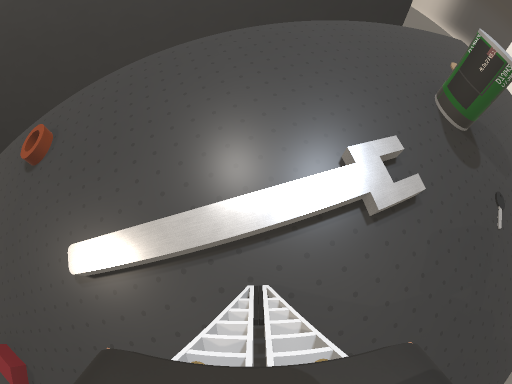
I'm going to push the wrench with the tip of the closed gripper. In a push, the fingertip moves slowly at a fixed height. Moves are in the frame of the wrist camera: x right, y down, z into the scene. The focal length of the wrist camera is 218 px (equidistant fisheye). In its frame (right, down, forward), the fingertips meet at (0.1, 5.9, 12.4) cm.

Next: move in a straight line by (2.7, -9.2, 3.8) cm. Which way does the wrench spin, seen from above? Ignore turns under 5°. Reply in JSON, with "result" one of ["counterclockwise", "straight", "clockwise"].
{"result": "counterclockwise"}

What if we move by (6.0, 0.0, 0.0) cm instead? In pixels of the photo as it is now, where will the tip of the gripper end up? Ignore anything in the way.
(351, 282)

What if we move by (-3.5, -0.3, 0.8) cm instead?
(204, 277)

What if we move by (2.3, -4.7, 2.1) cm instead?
(292, 210)

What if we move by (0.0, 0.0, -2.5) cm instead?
(258, 309)

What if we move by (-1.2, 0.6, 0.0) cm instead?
(238, 296)
